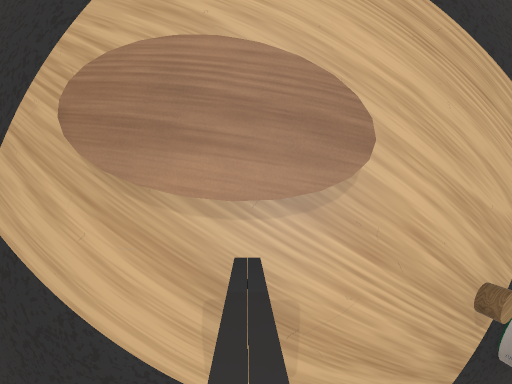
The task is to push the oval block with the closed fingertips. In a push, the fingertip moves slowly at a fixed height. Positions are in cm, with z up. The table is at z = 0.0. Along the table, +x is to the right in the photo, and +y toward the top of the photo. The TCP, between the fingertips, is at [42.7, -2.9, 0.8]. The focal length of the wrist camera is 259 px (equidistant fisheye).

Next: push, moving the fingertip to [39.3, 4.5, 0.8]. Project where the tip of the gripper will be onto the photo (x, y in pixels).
[174, 101]

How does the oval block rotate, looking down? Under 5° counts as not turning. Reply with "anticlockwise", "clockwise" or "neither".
clockwise

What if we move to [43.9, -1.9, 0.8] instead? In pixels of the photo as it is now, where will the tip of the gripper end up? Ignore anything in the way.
[276, 244]

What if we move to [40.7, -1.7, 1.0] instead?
[199, 240]
